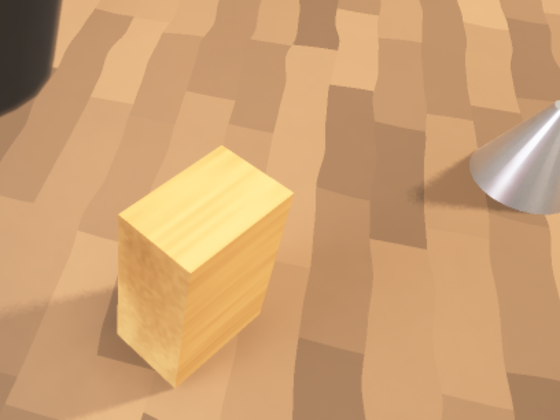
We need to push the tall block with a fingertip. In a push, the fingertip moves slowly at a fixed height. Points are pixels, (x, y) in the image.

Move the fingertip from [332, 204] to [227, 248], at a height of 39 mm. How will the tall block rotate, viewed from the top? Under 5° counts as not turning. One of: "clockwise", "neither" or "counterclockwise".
neither
